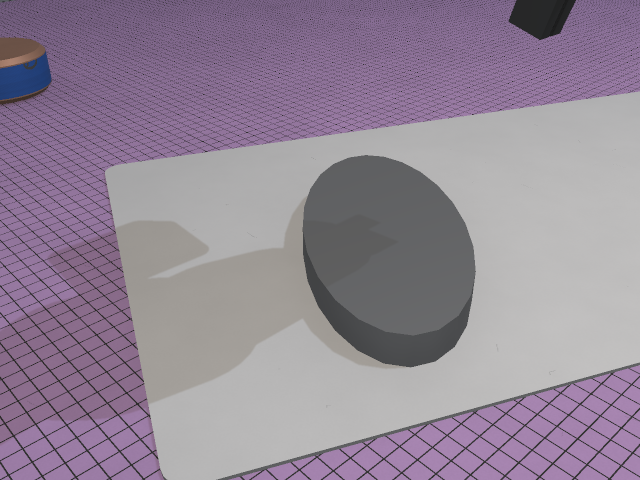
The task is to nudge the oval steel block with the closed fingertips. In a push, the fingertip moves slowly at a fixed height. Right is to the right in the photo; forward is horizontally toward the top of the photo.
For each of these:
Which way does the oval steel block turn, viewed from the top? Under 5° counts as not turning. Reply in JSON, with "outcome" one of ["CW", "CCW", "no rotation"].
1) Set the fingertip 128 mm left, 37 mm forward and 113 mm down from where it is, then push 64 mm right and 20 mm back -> {"outcome": "no rotation"}
